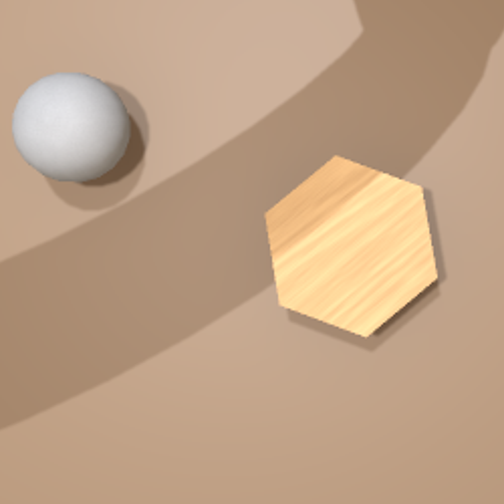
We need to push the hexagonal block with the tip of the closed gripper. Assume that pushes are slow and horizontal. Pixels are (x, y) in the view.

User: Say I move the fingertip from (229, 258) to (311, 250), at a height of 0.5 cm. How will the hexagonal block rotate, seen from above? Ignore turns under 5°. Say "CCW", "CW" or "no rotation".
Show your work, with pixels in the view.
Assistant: In the view, it goes mostly right.
The center of mass is at (352, 245).
The push's line passes through the center of mass.
Pushing right, through the center of mass, slides it with almost no turn.
Answer: no rotation
